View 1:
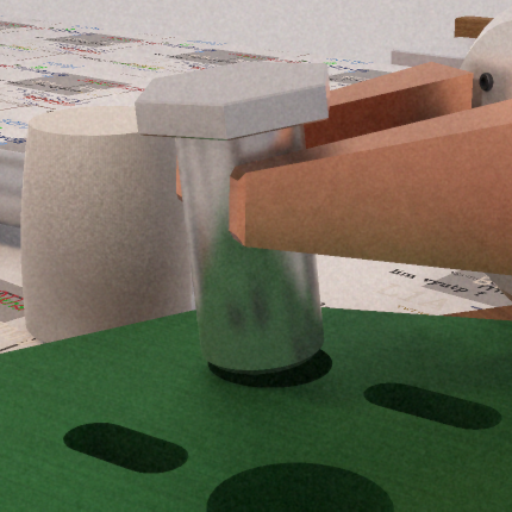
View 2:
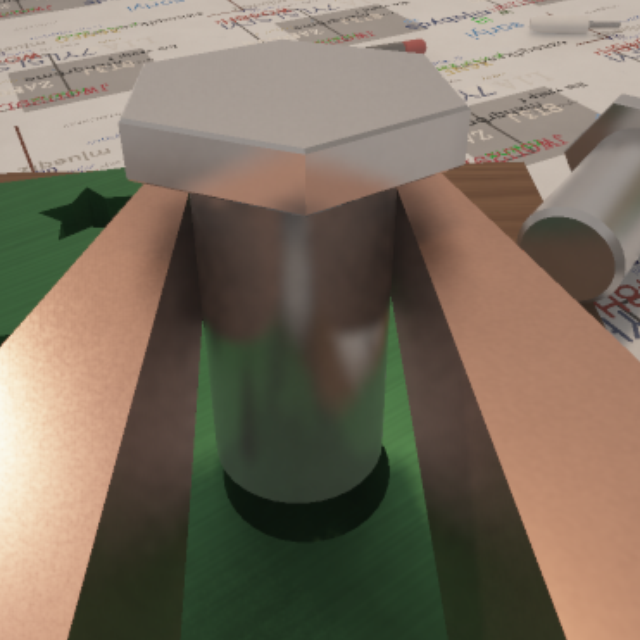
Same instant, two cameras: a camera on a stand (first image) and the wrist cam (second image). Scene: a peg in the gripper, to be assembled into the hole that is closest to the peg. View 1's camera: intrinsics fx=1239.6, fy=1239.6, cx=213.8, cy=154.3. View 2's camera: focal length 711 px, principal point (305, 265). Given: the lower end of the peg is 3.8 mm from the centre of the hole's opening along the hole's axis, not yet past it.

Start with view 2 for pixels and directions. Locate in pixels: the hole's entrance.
(306, 467)

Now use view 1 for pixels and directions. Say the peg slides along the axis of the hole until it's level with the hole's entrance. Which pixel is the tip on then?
(263, 365)

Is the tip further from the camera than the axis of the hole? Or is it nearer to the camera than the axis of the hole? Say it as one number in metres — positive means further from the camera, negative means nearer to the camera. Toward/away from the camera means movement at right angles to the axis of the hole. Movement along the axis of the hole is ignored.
-0.002

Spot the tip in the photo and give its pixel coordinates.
(263, 351)

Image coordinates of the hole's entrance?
(269, 362)

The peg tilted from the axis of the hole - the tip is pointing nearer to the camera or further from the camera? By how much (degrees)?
1.1 degrees further

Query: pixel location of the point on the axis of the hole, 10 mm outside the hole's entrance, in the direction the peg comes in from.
(269, 325)

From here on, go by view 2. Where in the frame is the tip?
(299, 444)

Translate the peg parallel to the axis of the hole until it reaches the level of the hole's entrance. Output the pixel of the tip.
(300, 457)

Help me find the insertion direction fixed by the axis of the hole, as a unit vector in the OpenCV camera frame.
[0.03, 0.80, 0.60]

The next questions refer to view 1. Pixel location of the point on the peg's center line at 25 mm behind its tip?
(253, 257)

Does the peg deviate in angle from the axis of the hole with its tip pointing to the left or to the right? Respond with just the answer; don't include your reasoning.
Right

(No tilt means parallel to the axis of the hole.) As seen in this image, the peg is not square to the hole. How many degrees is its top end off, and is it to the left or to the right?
5.6 degrees, to the left
